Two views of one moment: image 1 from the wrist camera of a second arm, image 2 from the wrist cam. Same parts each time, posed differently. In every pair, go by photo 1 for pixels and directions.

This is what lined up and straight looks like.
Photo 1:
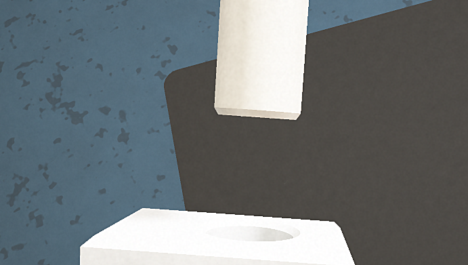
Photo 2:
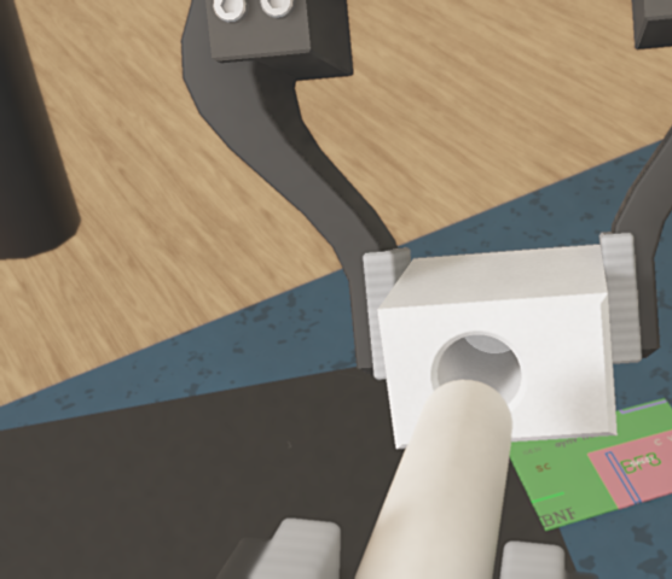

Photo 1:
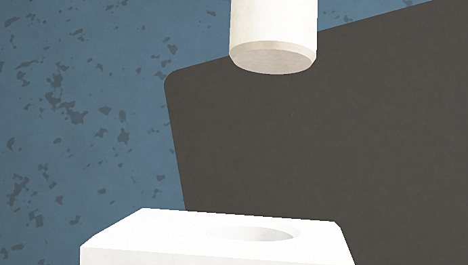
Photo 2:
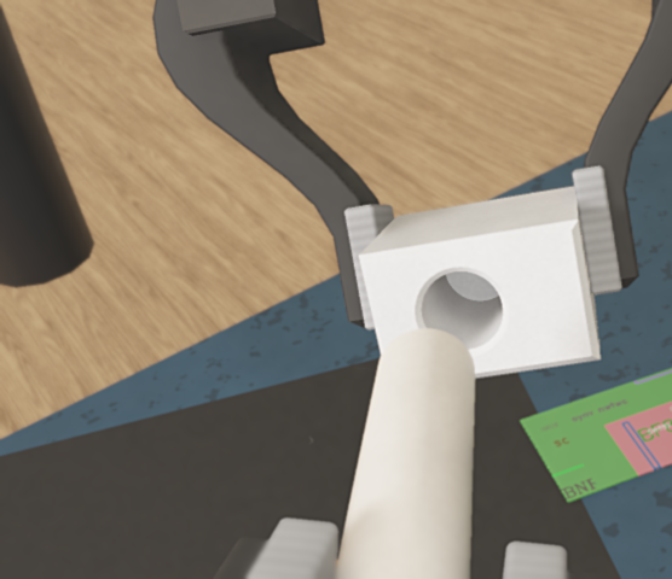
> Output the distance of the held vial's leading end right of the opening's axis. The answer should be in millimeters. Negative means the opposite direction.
2
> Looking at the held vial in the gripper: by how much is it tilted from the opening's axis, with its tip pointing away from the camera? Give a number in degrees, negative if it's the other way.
-12
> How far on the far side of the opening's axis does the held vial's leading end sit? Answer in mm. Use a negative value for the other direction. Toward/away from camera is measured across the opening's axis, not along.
0
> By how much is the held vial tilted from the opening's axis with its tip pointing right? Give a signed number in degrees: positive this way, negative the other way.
2
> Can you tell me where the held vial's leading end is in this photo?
[272, 62]
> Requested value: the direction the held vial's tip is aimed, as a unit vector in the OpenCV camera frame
[-0.03, 0.99, -0.12]

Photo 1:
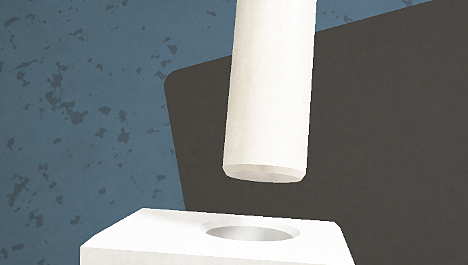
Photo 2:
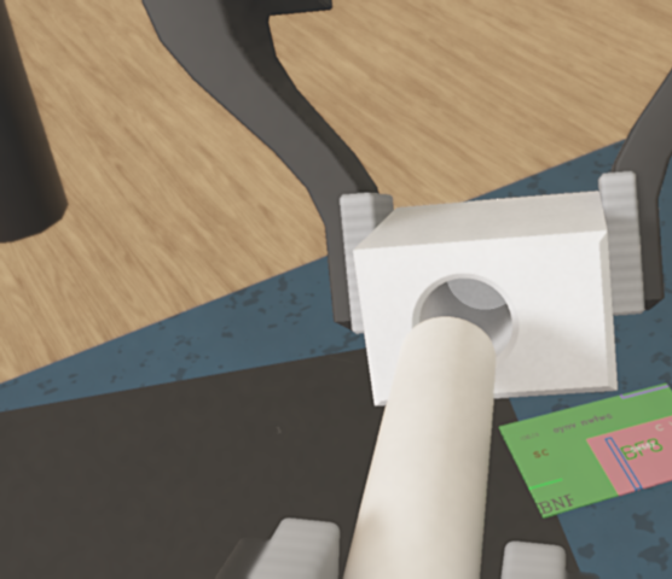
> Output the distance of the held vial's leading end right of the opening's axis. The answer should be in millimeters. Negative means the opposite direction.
2
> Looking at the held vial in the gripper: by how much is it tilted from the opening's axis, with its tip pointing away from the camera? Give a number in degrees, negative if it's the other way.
-14
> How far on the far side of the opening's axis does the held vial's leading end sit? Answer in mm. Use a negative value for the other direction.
1
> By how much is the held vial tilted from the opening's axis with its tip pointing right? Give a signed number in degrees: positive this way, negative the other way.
-1
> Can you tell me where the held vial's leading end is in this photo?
[263, 177]
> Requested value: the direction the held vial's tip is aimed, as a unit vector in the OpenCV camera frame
[-0.07, 0.99, -0.16]
